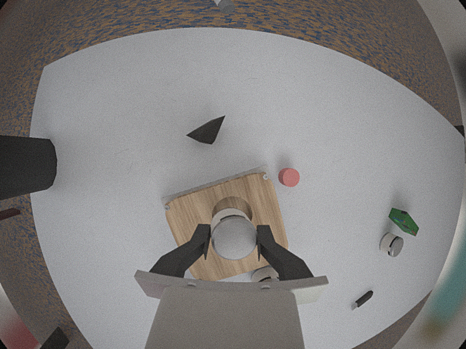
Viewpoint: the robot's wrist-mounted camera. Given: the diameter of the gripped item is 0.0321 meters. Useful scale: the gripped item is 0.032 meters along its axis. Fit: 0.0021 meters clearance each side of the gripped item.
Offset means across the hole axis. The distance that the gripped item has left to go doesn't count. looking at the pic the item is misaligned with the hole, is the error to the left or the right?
to the left
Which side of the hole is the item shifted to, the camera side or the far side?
The far side, 3.6 mm.
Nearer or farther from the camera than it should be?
farther
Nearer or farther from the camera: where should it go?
nearer
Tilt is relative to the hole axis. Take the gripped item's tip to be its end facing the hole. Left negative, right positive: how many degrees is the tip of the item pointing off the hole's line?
-3.0°
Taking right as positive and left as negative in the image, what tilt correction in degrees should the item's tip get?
3.0°
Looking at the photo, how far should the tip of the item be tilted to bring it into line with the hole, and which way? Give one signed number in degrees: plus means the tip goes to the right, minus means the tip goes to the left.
3.0°
